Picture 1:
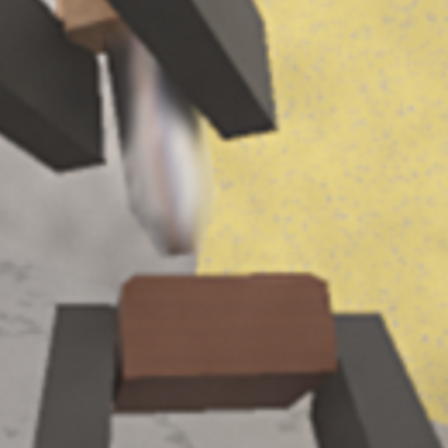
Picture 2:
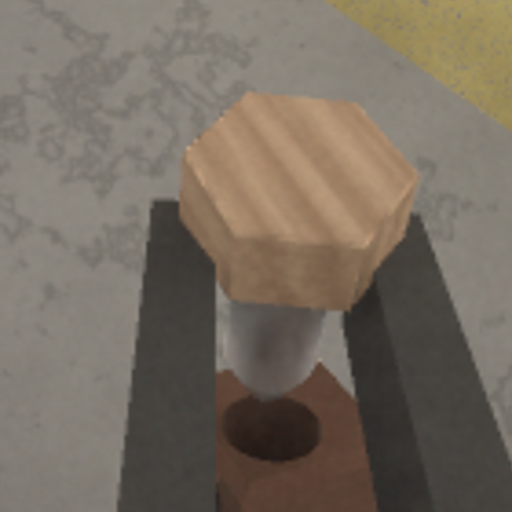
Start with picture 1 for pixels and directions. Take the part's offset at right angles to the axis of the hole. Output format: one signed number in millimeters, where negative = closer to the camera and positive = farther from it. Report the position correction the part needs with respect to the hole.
-2
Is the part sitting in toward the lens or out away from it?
out
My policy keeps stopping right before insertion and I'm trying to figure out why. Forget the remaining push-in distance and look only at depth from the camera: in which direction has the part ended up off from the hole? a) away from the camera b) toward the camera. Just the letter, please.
a
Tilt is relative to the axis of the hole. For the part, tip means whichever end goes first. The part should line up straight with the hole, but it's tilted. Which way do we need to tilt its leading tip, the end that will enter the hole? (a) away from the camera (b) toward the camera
b
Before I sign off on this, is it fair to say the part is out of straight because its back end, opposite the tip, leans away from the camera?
No
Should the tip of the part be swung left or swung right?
It should be swung left.
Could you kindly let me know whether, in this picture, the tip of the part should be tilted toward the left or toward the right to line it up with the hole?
The tip should be tilted toward the left.
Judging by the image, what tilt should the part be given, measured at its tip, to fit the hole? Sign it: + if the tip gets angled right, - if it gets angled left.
-6°
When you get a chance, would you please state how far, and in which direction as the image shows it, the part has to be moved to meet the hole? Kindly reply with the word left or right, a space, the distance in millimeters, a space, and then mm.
right 1 mm
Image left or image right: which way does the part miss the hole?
Image left
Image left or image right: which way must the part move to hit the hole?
Image right
